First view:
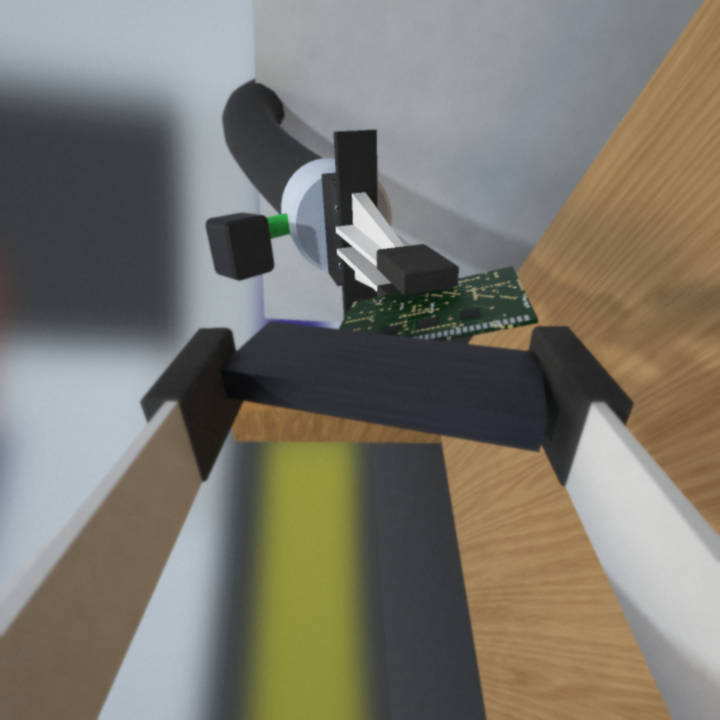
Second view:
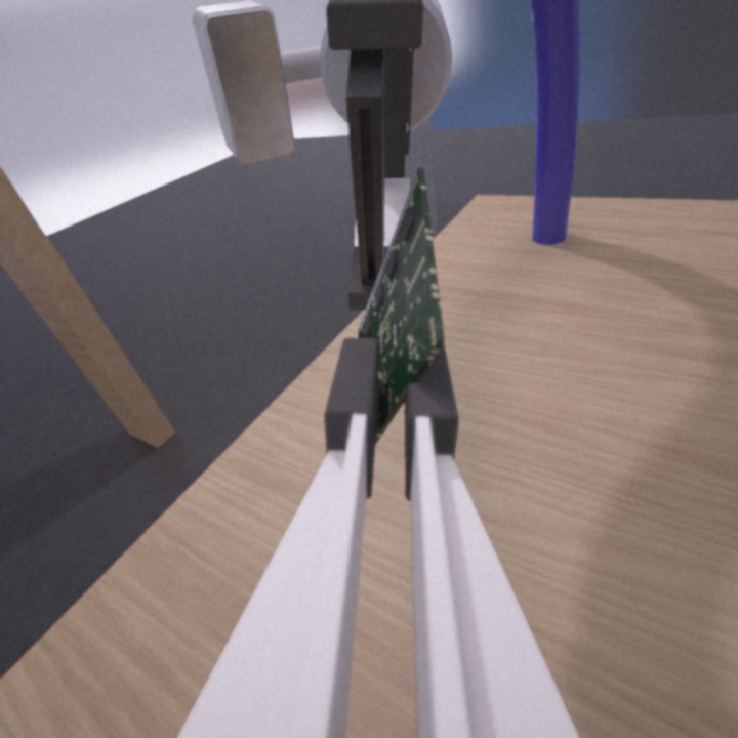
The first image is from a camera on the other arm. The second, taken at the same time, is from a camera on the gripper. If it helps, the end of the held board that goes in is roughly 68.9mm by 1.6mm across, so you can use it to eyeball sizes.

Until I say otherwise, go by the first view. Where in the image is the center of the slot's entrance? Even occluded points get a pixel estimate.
(392, 349)
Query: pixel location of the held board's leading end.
(422, 343)
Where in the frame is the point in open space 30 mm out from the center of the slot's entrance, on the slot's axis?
(412, 307)
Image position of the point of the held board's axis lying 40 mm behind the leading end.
(427, 299)
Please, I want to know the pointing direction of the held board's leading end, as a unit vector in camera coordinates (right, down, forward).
[-0.18, 0.47, -0.86]
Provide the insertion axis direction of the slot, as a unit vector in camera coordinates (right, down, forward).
[-0.29, 0.50, -0.82]
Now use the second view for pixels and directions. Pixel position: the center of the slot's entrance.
(369, 215)
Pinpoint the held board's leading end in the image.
(384, 264)
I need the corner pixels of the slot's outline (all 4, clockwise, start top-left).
(358, 110), (369, 110), (375, 281), (368, 281)
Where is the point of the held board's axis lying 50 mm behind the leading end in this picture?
(388, 402)
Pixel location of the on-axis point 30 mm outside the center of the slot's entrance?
(365, 291)
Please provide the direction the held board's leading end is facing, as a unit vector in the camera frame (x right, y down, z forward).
[0.00, -0.84, 0.54]
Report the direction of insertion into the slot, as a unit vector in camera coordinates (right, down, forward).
[0.04, -0.90, 0.44]
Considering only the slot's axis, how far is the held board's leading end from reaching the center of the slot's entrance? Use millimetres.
15.2 mm
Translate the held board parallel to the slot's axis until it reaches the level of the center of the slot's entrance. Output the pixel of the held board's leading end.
(385, 228)
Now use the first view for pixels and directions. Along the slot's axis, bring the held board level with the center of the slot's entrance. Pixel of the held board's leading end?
(413, 367)
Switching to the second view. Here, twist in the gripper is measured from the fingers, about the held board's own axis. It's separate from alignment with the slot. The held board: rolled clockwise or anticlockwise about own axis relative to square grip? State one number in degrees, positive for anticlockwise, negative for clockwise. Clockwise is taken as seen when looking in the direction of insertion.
-16
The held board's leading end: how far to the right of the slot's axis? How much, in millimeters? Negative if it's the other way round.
5.6
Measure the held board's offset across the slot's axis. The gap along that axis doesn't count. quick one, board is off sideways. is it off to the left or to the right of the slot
to the right
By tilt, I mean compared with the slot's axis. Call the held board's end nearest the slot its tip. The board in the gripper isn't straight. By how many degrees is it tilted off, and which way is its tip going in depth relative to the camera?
7°, tip away from the camera
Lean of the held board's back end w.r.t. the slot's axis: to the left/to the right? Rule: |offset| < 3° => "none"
none
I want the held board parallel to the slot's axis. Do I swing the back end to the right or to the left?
left
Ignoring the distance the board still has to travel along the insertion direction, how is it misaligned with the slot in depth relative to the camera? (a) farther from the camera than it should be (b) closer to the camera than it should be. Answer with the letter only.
a
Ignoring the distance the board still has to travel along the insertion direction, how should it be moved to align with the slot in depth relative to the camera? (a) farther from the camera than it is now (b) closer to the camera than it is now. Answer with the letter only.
b
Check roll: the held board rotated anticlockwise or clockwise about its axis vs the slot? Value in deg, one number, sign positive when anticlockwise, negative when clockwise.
-16
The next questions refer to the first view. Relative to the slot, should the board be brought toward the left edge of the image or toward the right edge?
It should be brought toward the left edge.
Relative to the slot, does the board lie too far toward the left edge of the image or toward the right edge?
It lies too far toward the right edge.
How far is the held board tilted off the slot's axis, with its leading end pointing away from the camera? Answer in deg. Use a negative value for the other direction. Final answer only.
-4
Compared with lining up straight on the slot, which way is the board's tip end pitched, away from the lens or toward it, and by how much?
Toward the lens, 4°
